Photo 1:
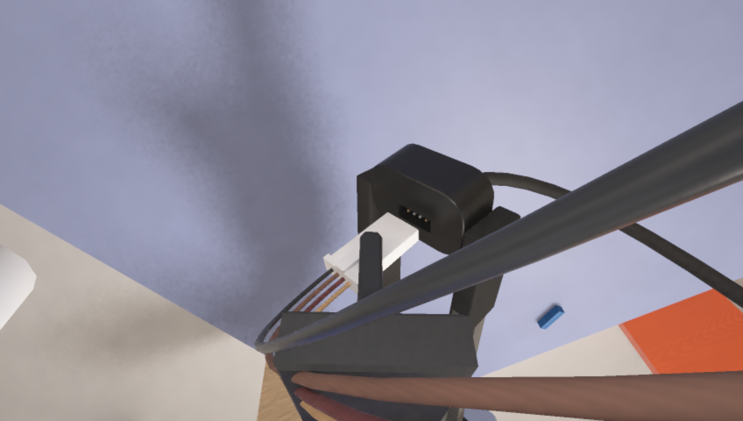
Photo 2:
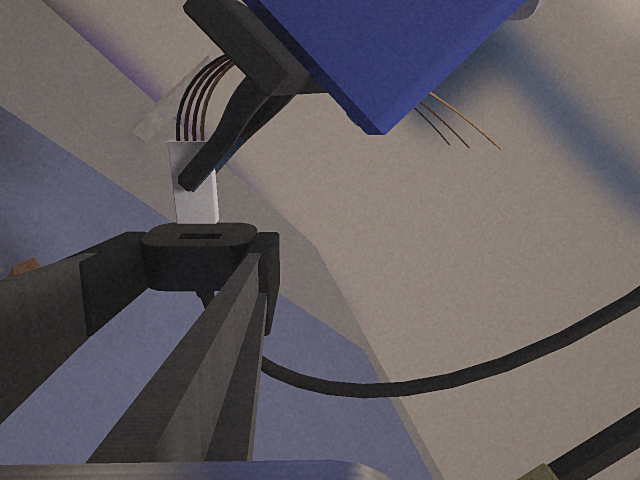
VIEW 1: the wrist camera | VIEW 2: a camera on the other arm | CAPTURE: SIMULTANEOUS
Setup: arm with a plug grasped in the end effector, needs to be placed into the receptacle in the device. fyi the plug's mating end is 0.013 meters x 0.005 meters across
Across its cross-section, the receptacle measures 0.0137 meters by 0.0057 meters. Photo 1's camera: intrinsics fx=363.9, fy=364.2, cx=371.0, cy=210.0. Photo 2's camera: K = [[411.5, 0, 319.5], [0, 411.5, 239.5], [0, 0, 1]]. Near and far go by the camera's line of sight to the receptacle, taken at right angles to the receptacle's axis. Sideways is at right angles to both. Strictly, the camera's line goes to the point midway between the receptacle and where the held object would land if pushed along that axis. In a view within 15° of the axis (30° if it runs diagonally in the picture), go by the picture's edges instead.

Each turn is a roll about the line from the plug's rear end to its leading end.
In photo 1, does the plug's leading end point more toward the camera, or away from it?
Away
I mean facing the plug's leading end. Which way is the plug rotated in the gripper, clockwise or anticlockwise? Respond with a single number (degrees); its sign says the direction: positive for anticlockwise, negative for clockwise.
-10
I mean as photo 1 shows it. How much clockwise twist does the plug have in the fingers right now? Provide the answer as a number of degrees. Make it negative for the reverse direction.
-10
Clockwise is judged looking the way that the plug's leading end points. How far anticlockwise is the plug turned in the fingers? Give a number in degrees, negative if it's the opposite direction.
10
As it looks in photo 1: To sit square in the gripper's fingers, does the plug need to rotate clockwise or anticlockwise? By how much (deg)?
Clockwise, 10 degrees
